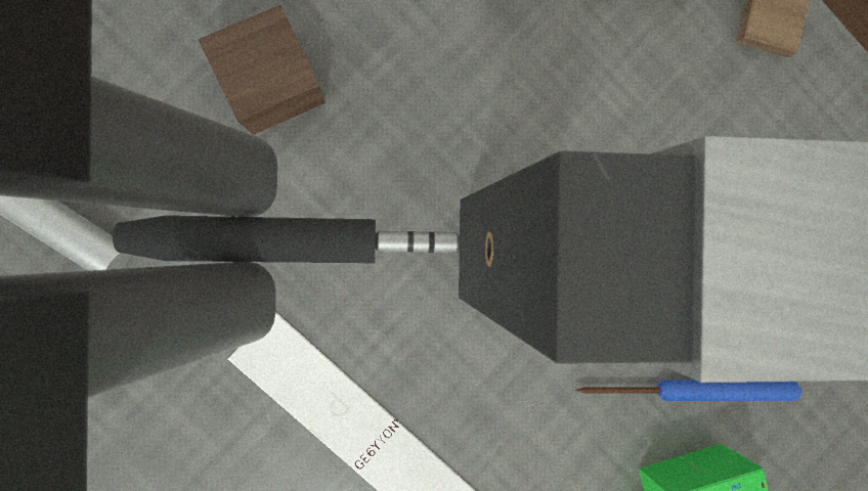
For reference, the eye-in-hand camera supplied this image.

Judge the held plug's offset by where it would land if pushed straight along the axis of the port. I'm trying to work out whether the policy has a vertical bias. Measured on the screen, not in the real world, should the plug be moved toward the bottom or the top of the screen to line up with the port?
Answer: Bottom

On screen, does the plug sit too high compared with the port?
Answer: Yes

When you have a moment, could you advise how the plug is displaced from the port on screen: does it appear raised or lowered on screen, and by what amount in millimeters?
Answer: Raised, 1.0 mm
